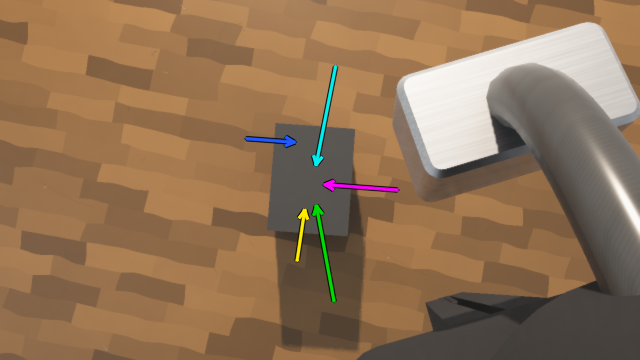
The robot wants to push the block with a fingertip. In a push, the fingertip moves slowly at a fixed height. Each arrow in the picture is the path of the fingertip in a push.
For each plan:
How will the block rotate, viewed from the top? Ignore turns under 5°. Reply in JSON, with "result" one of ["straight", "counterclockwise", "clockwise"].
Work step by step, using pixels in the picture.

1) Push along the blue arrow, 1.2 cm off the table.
Center of mass: [312, 182]
Path: [246, 138] to [294, 142]
Looking along the push, its line passes 2.6 cm left of the center of mass.
Pushing on the left turns it clockwise.
Answer: {"result": "clockwise"}
